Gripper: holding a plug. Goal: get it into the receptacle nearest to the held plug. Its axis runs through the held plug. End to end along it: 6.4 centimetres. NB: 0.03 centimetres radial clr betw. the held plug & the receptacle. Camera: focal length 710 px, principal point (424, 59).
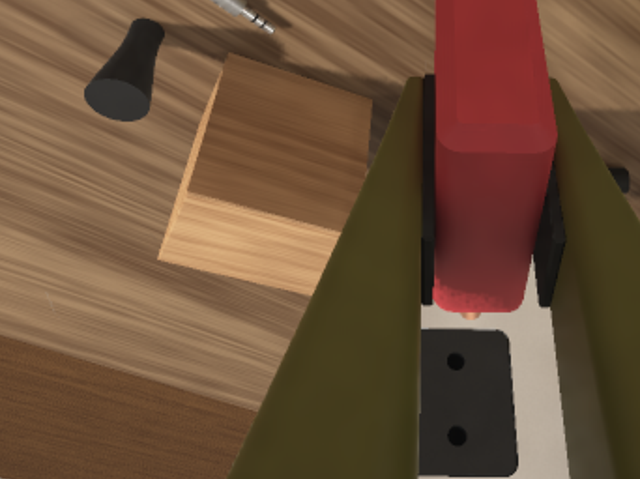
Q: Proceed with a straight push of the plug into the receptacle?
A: Yes. It's lined up and straight, so guide it straight in.
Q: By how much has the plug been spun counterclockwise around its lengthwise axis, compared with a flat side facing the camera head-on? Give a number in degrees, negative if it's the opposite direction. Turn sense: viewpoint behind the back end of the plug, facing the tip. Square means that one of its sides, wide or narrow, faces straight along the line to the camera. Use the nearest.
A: 7
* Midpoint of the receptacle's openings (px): (456, 397)
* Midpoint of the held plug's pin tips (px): (468, 264)
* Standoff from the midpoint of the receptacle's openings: 67.9 mm
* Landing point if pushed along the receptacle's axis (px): (456, 396)
